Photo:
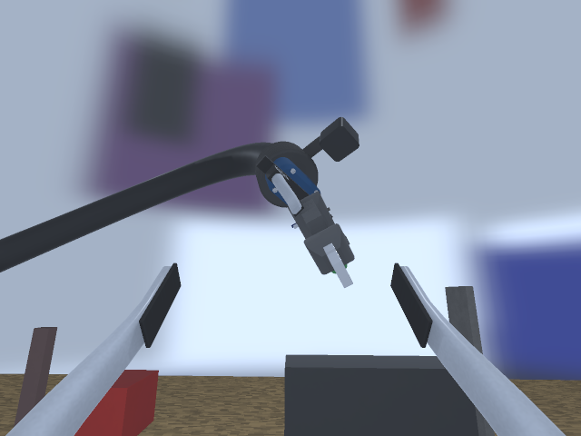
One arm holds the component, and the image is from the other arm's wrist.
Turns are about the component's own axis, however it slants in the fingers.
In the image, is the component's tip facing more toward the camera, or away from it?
Toward
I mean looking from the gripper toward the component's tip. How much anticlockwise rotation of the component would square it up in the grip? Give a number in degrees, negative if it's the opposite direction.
-19
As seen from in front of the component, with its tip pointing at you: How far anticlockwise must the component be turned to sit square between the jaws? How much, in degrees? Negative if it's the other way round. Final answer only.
+19
